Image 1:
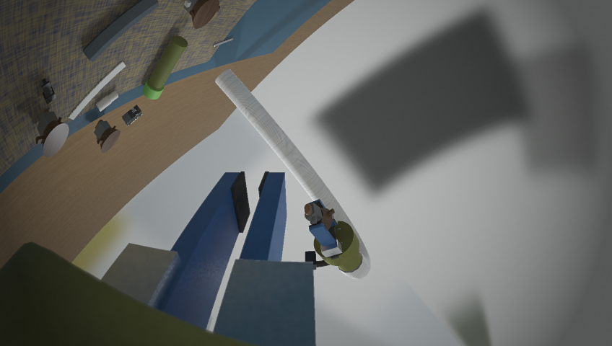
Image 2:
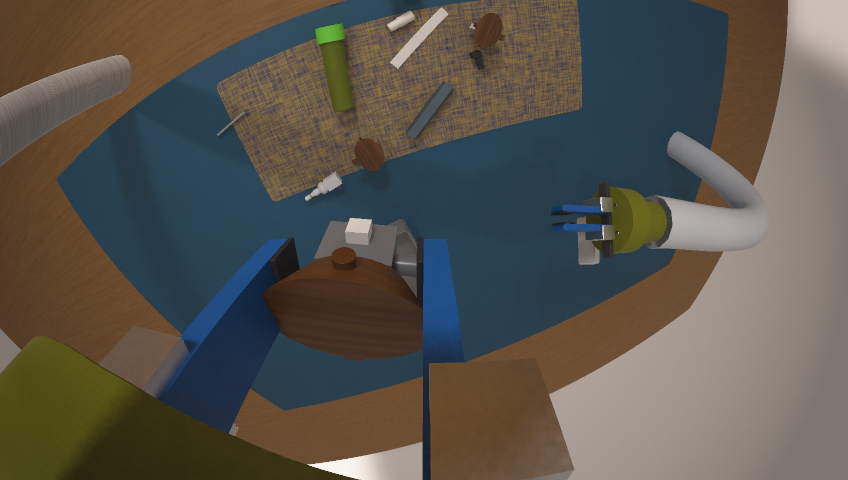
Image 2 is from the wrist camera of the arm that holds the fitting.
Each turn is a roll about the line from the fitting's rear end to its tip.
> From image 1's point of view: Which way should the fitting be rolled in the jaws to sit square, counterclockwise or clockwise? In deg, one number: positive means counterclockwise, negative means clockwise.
-4.9
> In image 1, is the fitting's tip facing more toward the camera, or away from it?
Toward
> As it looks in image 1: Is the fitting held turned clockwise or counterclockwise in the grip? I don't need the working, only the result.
Counterclockwise
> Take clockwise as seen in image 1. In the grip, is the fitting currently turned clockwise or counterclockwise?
Counterclockwise
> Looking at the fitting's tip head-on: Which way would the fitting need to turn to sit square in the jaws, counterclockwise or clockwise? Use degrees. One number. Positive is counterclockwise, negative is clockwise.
-4.9
